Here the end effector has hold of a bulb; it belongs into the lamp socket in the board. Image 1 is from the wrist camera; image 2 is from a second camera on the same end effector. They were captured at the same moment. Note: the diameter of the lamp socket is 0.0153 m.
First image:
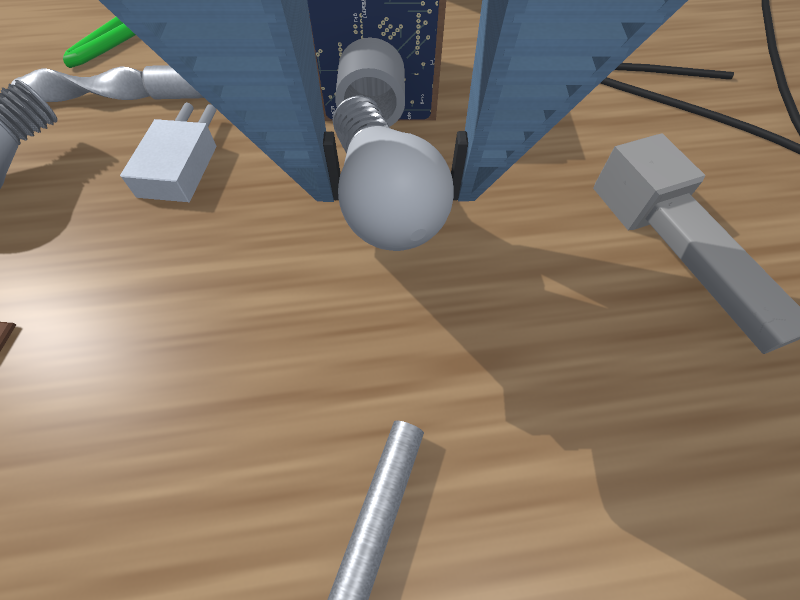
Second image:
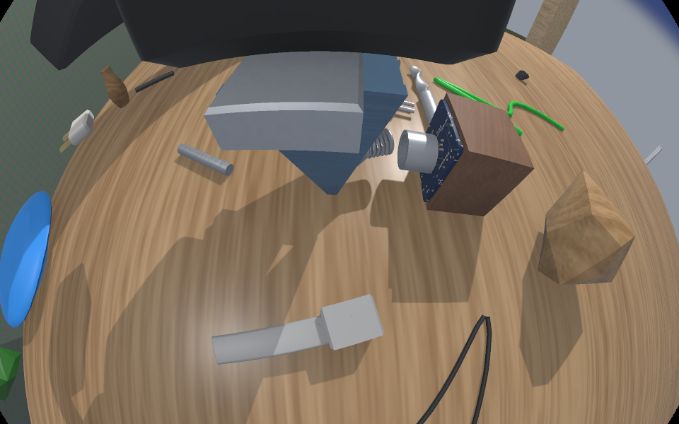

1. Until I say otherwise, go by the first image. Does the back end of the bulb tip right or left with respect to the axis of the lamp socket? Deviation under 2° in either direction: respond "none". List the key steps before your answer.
Leading end at [355, 116]
30 mm back along its center line: [394, 190]
If it were straight, that would be at [349, 195]
The difference has a component of 44.2 px right
At about 4.04 px/mm, that's 44.2 / 4.04 = 10.9 mm
Its back end leans asin(10.9 / 30) = 21° that way, so its leading end points left
Answer: right
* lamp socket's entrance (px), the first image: [370, 101]
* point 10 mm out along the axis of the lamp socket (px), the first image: [369, 124]
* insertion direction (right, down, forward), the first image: [-0.01, -0.86, 0.51]
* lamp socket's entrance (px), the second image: [402, 149]
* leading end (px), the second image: [388, 141]
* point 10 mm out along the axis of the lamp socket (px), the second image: [383, 146]
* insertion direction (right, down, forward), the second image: [1.00, 0.09, 0.02]
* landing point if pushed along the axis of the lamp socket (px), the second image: [402, 143]
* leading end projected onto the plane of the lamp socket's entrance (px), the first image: [356, 100]
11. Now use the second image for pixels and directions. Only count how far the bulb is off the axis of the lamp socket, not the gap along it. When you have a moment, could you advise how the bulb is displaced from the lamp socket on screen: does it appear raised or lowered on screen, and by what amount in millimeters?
Raised, 3.1 mm
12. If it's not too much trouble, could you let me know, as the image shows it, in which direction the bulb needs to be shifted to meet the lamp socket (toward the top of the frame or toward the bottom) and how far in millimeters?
Toward the bottom of the frame, 3.1 mm
